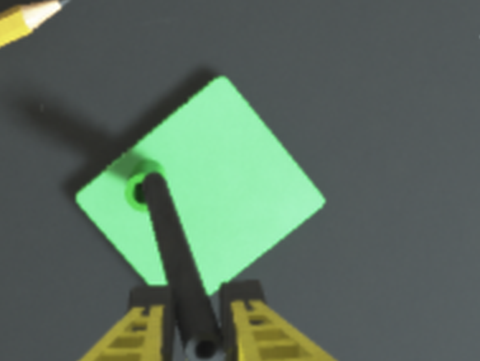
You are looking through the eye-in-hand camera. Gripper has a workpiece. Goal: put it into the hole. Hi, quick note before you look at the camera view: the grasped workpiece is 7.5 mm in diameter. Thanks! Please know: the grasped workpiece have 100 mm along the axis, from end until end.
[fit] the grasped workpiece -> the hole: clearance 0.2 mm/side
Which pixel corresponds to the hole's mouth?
(143, 193)
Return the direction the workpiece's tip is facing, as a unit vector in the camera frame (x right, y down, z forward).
[-0.16, -0.28, 0.95]
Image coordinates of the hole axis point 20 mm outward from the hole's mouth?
(140, 207)
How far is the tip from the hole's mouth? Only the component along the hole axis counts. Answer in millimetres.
Can't tell exactly when looking along the axis: roughly 12 to 39 mm. A side view would help.
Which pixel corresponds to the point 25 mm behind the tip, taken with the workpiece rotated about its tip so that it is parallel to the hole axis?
(150, 203)
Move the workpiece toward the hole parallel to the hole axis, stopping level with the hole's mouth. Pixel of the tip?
(157, 169)
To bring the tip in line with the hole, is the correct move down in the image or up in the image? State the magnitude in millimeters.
down, 8 mm
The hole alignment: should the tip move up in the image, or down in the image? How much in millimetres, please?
down, 8 mm
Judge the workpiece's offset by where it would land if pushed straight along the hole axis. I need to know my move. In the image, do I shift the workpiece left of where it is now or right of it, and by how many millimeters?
Left of it, 5 mm
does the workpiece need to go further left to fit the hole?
yes
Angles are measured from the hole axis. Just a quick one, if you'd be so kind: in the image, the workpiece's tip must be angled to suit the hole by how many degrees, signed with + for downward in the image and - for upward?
+6°
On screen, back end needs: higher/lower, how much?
Higher, 6°
